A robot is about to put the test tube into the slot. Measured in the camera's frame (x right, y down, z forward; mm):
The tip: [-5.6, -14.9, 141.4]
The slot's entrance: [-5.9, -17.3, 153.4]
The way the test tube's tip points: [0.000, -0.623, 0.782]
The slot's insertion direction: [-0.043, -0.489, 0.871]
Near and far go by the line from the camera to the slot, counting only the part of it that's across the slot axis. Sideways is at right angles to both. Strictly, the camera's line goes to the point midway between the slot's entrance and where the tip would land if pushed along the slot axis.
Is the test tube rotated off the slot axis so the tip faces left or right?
Right
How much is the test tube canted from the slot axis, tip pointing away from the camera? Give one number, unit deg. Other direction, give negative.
-9
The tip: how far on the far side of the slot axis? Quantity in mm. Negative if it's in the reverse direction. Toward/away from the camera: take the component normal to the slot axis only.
-4
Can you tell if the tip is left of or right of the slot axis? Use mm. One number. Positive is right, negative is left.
0
